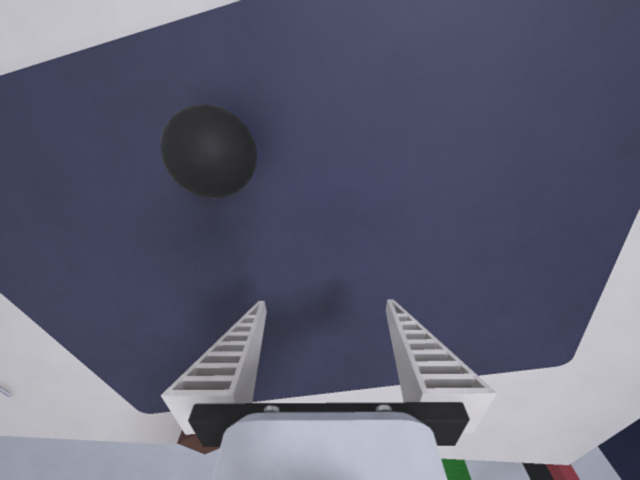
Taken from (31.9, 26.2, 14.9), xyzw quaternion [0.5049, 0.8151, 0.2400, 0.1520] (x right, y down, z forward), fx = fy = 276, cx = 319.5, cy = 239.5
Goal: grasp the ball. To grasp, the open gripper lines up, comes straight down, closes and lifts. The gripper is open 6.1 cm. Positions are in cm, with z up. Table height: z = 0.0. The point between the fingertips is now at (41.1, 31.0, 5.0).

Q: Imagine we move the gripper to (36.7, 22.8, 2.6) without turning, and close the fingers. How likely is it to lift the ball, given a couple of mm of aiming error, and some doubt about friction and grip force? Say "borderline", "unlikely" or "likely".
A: borderline

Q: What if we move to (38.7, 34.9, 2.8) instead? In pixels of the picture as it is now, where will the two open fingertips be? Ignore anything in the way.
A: (352, 271) and (461, 270)

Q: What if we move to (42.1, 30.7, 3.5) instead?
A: (258, 295) and (365, 294)

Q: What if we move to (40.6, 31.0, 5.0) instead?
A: (269, 300) and (392, 298)

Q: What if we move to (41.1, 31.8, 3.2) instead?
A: (284, 287) and (392, 285)
